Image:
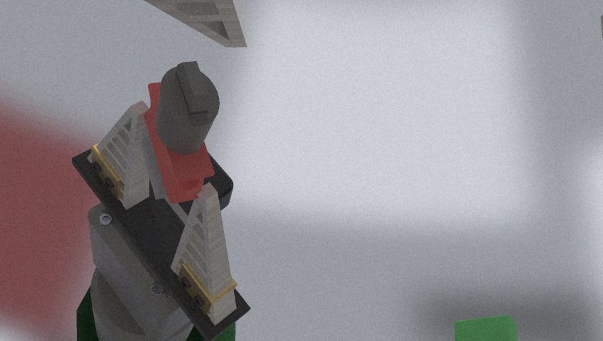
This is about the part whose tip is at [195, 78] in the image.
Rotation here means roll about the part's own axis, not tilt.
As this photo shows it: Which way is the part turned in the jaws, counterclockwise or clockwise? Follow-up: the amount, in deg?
20° clockwise
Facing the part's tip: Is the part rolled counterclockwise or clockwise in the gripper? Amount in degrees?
20° clockwise
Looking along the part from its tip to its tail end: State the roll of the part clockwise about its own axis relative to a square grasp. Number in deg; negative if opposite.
+20
